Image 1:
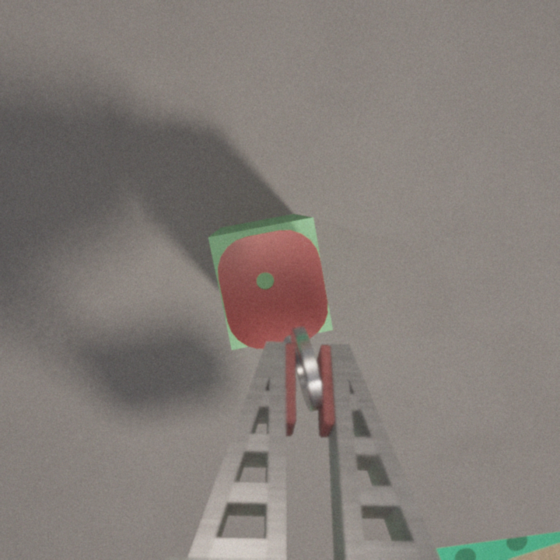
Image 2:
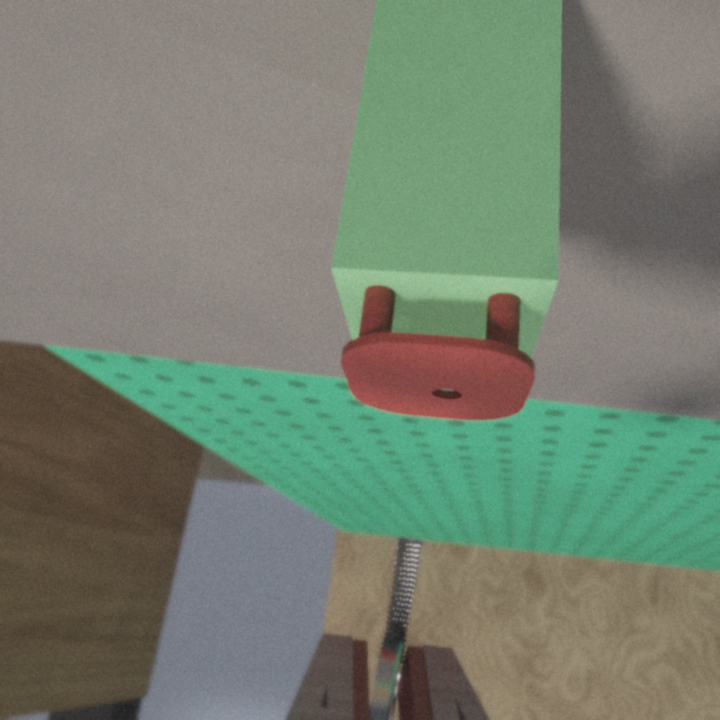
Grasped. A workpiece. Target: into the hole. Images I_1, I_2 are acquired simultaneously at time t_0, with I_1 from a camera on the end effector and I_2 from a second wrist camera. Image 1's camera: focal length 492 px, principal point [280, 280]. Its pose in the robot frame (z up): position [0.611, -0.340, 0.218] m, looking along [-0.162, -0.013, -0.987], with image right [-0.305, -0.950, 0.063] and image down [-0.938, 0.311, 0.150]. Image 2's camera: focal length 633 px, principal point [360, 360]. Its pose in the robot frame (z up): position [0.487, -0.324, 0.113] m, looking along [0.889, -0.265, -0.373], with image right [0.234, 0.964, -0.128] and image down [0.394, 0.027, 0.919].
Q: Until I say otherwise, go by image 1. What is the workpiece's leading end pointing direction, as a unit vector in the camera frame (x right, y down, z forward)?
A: [-0.12, -0.12, 0.99]

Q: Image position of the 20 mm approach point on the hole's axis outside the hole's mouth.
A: [267, 293]

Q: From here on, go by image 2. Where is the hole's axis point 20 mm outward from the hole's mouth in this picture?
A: [436, 513]

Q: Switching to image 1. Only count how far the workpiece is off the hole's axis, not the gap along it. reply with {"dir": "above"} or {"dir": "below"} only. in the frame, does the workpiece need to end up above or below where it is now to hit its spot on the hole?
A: {"dir": "above"}

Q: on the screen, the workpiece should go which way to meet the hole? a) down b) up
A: b

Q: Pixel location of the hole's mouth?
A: [265, 281]

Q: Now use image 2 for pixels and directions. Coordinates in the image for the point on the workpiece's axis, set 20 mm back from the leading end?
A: [385, 699]

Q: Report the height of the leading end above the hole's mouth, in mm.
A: 25.9 mm

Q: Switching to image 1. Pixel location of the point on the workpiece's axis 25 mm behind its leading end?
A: [309, 374]

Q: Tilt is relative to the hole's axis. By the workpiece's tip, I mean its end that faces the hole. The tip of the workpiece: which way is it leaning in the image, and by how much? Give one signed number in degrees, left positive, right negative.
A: 3°

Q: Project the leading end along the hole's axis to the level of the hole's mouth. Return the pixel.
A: [283, 318]

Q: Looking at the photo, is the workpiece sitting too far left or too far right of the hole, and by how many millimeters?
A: Too far right, 5.3 mm

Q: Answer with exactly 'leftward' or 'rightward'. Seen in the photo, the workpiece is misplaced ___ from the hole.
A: rightward

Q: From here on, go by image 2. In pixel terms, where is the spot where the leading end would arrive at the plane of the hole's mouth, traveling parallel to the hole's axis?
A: [427, 366]

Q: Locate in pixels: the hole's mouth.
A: [446, 394]

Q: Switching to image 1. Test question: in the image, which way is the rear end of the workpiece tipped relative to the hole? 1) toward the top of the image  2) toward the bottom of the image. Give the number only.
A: 1

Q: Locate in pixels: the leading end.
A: [290, 342]

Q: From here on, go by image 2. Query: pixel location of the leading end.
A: [410, 539]

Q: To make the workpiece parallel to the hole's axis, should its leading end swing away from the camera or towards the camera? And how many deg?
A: Away, 1°
